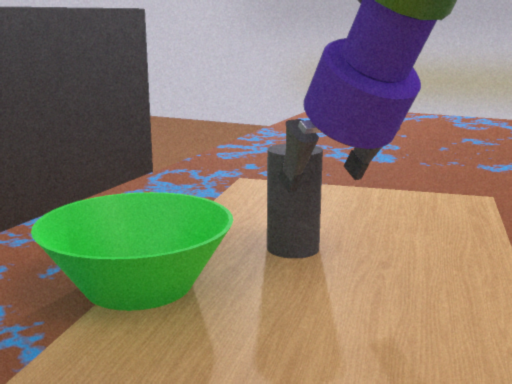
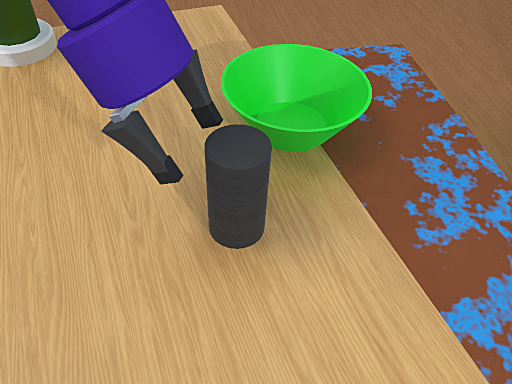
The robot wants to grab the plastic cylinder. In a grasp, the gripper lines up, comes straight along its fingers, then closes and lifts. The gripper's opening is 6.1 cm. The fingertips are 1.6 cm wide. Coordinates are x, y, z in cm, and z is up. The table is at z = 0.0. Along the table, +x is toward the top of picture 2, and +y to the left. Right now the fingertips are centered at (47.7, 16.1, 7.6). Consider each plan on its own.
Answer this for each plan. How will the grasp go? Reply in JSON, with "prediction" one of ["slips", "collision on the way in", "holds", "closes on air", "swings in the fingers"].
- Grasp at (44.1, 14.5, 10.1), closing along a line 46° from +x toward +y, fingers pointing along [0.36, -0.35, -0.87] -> {"prediction": "closes on air"}
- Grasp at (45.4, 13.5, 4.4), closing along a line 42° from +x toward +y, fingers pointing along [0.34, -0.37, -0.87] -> {"prediction": "holds"}
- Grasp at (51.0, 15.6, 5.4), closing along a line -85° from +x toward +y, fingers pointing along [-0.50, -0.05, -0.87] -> {"prediction": "closes on air"}
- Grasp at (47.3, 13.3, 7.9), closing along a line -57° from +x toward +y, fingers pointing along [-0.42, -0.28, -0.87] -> {"prediction": "holds"}
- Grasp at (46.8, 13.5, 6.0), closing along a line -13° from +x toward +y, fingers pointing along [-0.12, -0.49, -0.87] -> {"prediction": "holds"}
